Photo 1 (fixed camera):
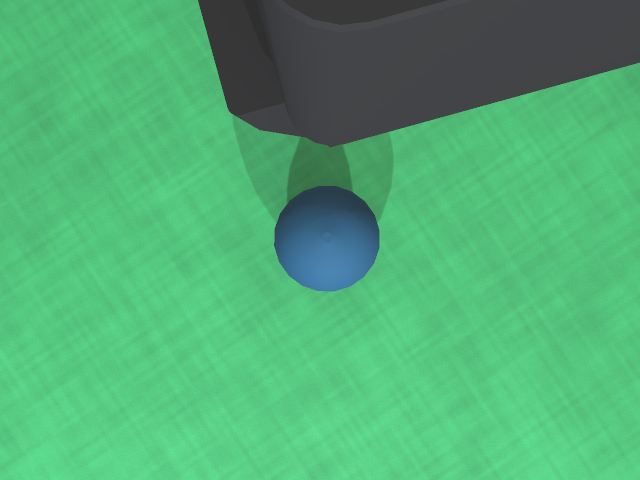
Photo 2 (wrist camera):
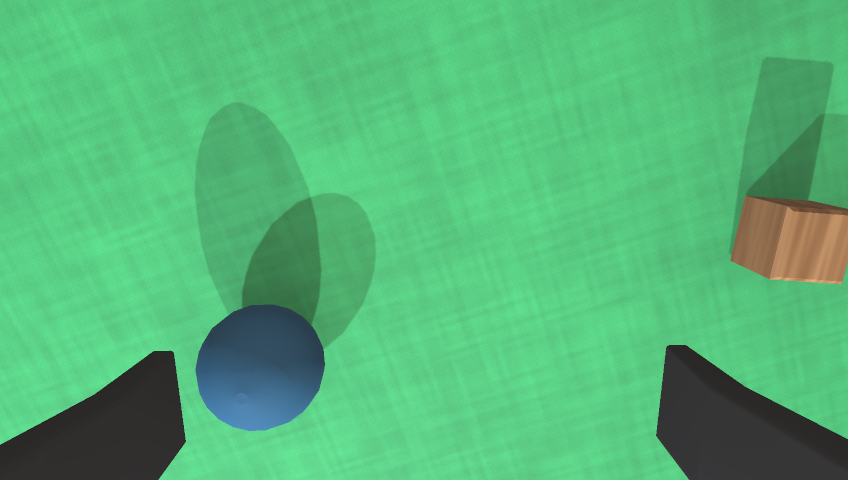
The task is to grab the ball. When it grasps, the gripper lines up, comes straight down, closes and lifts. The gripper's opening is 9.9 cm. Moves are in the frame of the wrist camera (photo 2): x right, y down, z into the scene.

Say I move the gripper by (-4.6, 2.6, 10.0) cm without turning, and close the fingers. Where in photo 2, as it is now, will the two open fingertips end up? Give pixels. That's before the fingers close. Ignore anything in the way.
(184, 385) and (431, 382)

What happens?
It's held firmly, and lifts cleanly.
